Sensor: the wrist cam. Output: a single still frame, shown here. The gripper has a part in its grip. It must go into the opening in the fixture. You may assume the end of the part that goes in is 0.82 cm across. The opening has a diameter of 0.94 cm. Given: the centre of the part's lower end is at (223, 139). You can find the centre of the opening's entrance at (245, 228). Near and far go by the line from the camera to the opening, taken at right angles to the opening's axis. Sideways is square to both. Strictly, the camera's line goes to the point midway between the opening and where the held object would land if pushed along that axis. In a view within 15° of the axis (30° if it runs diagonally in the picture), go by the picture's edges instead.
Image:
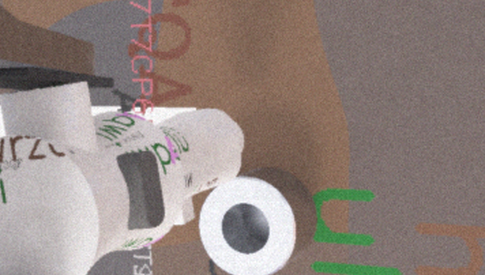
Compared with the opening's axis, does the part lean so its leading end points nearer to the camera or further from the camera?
Further
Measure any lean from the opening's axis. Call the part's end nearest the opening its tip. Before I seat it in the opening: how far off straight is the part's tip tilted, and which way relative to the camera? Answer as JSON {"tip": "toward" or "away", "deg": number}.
{"tip": "away", "deg": 2}
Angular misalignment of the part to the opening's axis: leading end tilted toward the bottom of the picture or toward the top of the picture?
Up
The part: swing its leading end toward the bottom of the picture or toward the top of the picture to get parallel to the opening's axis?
Down
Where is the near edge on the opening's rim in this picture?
(267, 220)
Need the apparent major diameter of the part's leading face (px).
44 px
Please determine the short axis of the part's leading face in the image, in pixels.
40 px
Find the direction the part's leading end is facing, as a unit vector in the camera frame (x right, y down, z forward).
[0.37, -0.15, 0.92]
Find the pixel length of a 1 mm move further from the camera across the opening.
5.1
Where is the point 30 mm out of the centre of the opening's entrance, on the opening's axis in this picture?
(170, 267)
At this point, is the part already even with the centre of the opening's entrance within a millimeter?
Yes
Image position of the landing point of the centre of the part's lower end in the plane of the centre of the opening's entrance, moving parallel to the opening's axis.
(224, 139)
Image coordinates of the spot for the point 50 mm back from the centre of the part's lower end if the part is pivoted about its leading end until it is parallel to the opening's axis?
(71, 181)
